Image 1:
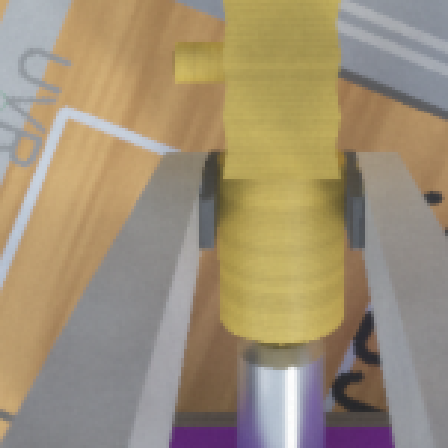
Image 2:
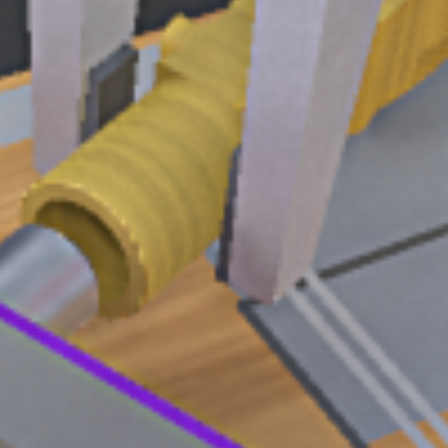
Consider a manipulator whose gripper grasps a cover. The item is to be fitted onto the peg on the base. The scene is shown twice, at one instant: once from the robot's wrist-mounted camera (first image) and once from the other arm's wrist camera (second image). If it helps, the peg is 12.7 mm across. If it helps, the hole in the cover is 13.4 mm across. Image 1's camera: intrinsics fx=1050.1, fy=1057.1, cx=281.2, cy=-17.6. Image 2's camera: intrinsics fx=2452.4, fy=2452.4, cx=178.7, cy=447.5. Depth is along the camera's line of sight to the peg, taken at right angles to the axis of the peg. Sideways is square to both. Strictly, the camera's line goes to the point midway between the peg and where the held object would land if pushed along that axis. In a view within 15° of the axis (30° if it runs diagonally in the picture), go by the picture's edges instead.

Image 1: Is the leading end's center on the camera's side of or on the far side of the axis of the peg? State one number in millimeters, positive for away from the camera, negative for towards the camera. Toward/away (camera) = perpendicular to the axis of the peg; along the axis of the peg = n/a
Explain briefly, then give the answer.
Image 1: leading end at [281, 314], peg at [281, 334]
Image 2: leading end at [81, 251], peg at [64, 265]
Let g be the gap along the axis, d the offset away from image 1's camera, and s the offset to the right in image 1
s ≈ 0.1 mm
In image 1 it looks 2.7 mm out along the axis: 0.89 g + 0.46 d = 2.7
In image 2 it looks 2.4 mm out along the axis: 0.8 g - 0.51 d + 0.3 s = 2.4
Solving: g = 3.0 mm, d = 0.1 mm
=> 0.1
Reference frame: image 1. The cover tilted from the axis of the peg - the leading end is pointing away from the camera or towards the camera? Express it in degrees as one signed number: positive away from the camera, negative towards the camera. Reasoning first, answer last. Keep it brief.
If it were straight, the cover would be seen about 64° from end-on
It's seen about 64° from end-on
Its rear end leans 64 - 64 = 0°
=> 0
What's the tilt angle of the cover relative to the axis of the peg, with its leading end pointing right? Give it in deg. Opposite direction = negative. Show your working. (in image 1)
Leading end at [281, 314]
30 mm back along its center line: [281, 110]
If it were straight, that would be at [281, 110]
The difference has a component of 0.1 px right
At about 7.18 px/mm, that's 0.1 / 7.18 = 0.0 mm
Its rear end leans asin(0.0 / 30) = 0° that way
=> 0
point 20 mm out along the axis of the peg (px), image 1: [281, 200]
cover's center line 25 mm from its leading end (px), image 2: [212, 139]
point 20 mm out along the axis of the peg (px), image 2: [171, 173]
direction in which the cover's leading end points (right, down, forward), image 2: [-0.58, 0.57, -0.58]
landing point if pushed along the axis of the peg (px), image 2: [64, 265]
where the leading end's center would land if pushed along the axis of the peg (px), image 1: [281, 334]
